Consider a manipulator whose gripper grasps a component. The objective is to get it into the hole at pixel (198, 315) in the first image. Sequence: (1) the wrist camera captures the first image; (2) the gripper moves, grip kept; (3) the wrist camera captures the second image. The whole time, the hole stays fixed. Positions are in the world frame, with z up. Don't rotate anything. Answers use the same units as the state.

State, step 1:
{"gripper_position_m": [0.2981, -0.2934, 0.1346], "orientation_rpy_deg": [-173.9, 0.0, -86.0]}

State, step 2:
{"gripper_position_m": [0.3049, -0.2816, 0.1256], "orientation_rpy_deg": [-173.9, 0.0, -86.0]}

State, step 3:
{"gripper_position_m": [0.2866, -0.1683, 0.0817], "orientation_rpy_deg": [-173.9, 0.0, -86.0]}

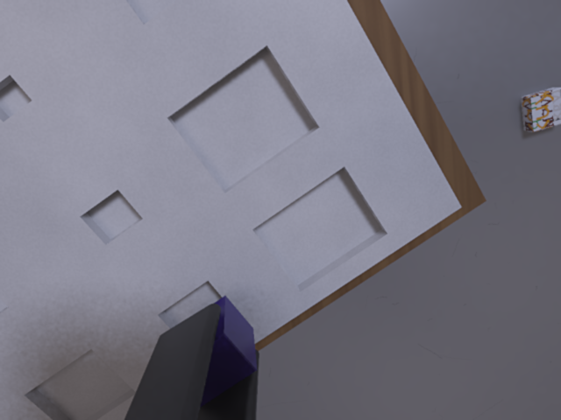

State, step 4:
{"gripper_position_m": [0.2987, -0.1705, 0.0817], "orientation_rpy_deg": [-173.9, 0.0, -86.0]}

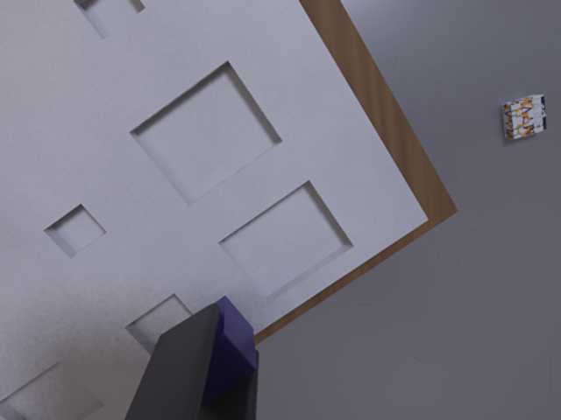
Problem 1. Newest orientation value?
[-173.9, 0.0, -86.0]
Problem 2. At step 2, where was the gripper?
[0.3049, -0.2816, 0.1256]
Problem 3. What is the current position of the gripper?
[0.2987, -0.1705, 0.0817]
